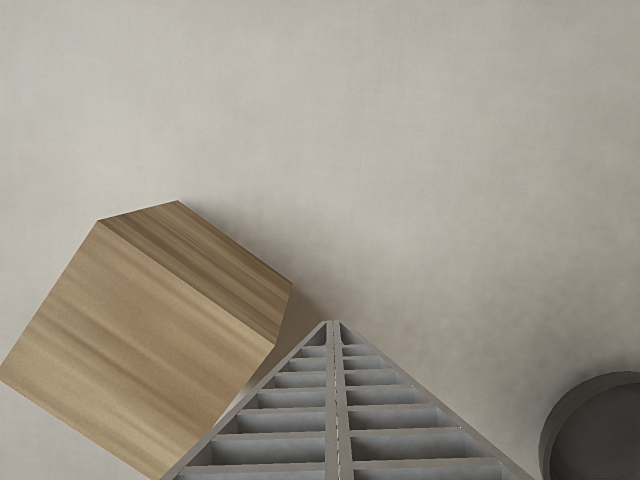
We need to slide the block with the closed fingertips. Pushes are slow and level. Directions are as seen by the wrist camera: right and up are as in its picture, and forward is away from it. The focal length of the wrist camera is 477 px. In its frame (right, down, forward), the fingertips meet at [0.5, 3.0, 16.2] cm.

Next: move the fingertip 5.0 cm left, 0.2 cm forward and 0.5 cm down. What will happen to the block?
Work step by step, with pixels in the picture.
The push goes from [333, 328] to [187, 342].
In the picture, it goes mostly left.
The center of mass is at [172, 320]. Projected to the push's height, it's at [145, 347].
The push's line passes through the center of mass.
Pushing left, through the center of mass, slides it with almost no turn.
Answer: It slides along with almost no turn.
